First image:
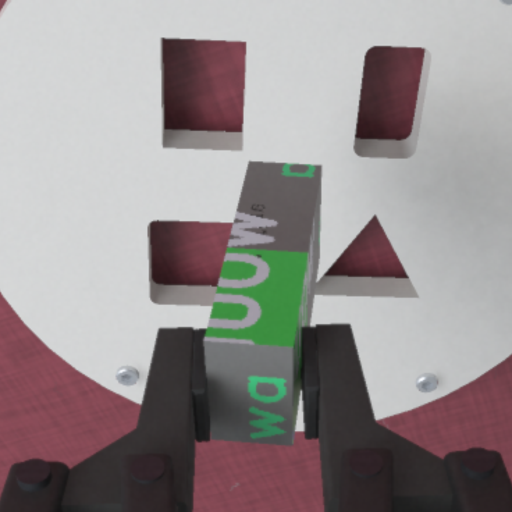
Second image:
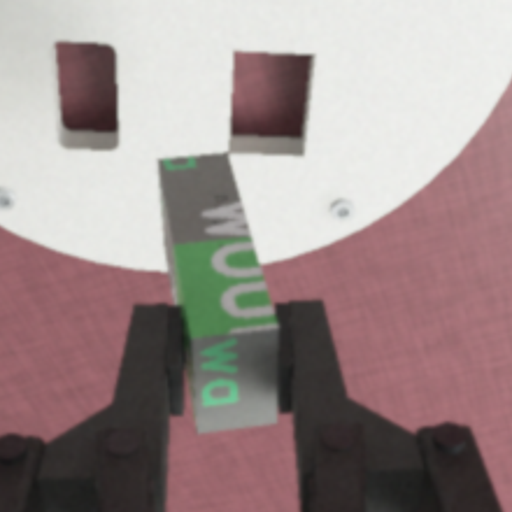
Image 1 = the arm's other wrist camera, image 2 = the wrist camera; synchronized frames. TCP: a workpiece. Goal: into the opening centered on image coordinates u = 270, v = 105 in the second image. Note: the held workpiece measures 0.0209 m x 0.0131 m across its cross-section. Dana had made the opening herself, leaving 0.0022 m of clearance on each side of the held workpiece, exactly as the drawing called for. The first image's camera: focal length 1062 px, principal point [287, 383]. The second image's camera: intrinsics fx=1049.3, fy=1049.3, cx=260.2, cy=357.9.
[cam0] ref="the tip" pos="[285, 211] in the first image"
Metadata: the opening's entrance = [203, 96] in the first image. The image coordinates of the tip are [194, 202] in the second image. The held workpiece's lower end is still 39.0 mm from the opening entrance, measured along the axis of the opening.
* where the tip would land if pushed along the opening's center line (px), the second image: [196, 96]
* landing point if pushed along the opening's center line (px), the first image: [279, 106]
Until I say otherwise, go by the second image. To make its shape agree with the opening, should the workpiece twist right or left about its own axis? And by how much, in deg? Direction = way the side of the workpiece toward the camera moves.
right, 4°
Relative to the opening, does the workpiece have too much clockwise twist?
No.
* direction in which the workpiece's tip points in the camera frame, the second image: [-0.18, -0.68, 0.71]
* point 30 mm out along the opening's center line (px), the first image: [199, 175]
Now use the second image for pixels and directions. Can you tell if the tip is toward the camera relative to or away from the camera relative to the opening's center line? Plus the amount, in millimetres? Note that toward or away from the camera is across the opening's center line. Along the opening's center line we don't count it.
toward, 2.6 mm
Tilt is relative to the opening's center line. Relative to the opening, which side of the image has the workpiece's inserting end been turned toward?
Left
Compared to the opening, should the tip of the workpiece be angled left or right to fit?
Right.
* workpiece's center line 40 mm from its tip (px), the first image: [257, 356]
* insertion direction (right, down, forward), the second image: [-0.03, -0.69, 0.72]
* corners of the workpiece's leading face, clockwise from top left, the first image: [248, 160], [322, 164], [319, 259], [251, 255]
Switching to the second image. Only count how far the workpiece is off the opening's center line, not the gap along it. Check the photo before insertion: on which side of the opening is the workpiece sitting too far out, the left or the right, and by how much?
The left, 15.9 mm
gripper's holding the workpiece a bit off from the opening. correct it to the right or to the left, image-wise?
to the right
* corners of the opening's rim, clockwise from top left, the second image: [233, 50], [316, 53], [305, 156], [227, 154]
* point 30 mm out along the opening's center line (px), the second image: [276, 184]
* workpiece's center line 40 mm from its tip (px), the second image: [227, 344]
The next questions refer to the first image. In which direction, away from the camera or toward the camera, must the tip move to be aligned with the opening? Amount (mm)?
toward, 2.1 mm
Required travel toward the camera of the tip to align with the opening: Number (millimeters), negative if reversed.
2.1
